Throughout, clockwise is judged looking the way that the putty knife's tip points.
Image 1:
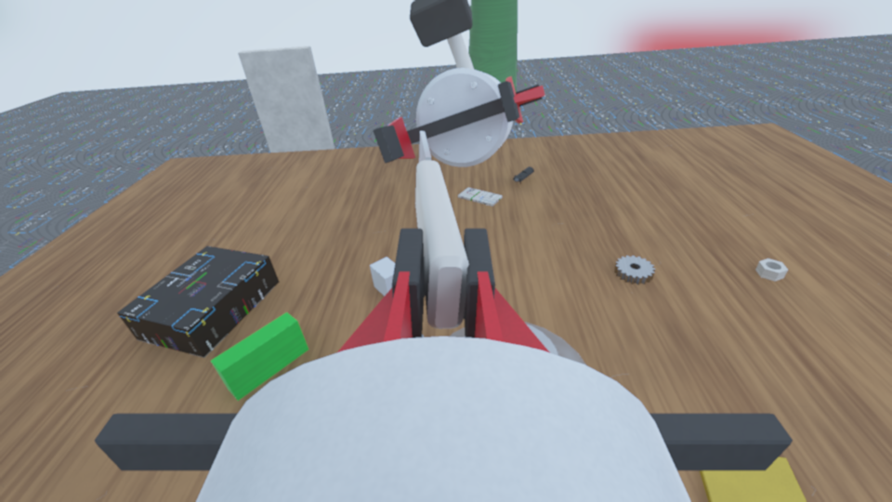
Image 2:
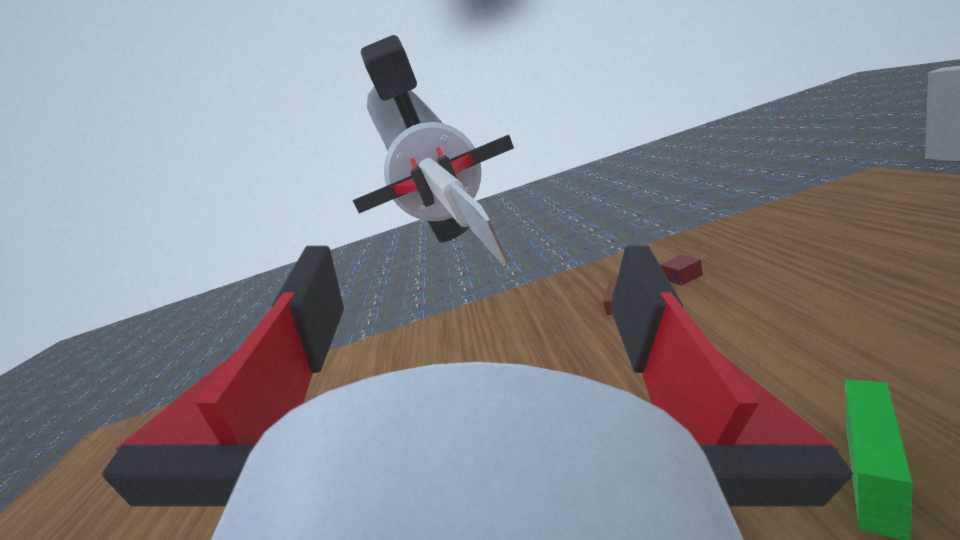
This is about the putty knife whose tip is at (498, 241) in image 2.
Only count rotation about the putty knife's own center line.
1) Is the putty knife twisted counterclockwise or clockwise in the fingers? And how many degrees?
Clockwise, 4°
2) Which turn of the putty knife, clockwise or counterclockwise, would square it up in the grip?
Counterclockwise
